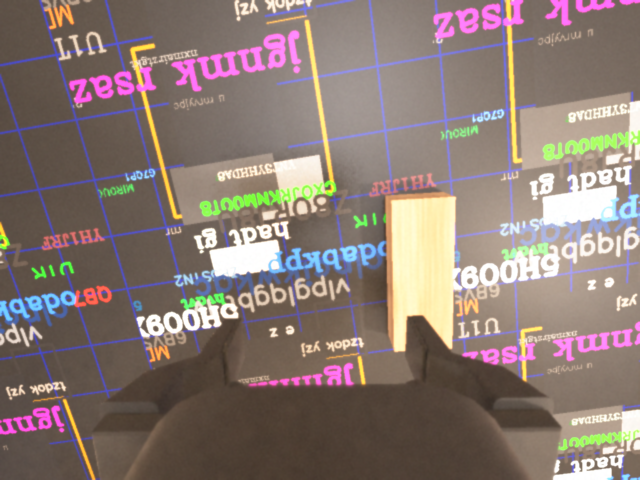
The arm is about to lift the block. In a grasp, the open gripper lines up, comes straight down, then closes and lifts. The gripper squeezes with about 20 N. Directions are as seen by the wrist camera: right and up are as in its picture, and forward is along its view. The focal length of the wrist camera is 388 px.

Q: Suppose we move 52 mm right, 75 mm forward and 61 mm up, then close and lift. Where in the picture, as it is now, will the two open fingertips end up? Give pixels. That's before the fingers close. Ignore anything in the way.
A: [372, 183] and [473, 182]

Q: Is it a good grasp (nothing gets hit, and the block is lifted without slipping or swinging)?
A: No.
